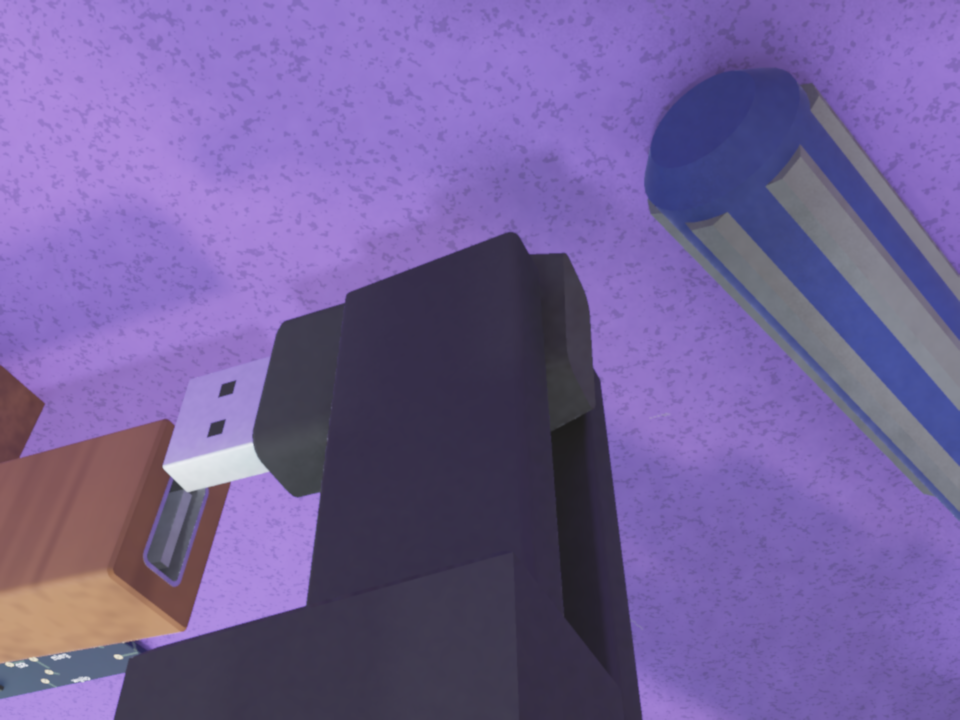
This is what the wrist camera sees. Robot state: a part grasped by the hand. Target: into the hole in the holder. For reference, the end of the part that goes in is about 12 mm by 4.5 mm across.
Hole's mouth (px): x=177, y=521
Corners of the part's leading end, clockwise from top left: x=188, y=378, x=211, y=404, x=186, y=493, x=160, y=467
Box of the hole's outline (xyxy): [145, 462, 206, 584]
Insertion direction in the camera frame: [-0.90, 0.23, 0.37]
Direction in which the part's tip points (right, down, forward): [-0.92, 0.25, 0.30]
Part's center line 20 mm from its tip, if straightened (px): x=352, y=391
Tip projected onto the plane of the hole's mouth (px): x=122, y=451
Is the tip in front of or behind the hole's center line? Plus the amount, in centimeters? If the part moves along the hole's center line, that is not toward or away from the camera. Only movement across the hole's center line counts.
In front, 0.61 cm
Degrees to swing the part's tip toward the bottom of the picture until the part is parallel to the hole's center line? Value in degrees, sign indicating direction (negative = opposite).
-1
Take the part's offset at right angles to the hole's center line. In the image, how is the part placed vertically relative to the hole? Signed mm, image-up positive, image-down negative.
+8.9 mm
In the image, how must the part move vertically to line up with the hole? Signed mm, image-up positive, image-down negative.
-8.9 mm
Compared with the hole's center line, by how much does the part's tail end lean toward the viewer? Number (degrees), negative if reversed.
-4
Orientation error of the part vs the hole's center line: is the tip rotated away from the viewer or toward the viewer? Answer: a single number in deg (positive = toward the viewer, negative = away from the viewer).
4
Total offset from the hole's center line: 1.07 cm
